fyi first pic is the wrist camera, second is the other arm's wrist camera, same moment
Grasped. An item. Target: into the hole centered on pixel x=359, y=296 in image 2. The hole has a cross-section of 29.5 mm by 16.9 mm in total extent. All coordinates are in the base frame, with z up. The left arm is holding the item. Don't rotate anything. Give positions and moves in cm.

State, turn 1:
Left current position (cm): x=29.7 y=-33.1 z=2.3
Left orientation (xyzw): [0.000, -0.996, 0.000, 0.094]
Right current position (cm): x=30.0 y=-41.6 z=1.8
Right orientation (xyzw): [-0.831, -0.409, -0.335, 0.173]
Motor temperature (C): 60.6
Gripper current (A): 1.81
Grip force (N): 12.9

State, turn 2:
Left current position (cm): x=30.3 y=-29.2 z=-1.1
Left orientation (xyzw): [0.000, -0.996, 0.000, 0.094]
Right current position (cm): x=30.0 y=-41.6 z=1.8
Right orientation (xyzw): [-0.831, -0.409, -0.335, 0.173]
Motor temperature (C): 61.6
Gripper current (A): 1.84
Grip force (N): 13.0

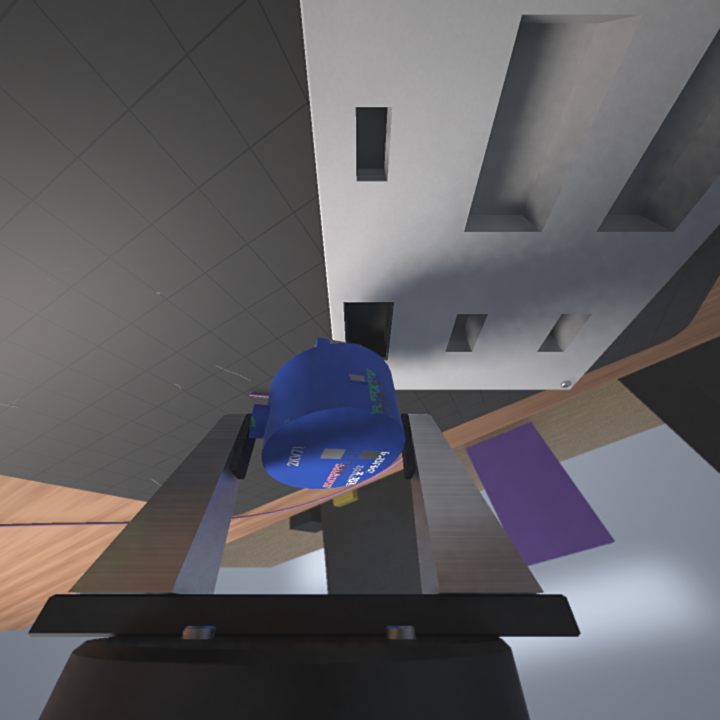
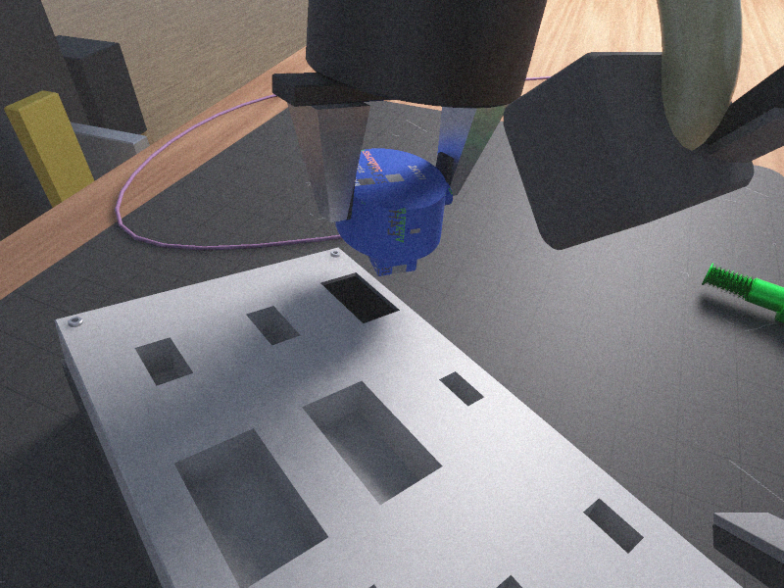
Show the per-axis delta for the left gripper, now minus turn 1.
x=0.6 y=3.9 z=-3.4

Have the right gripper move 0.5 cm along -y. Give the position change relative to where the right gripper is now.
x=0.0 y=-0.5 z=0.0
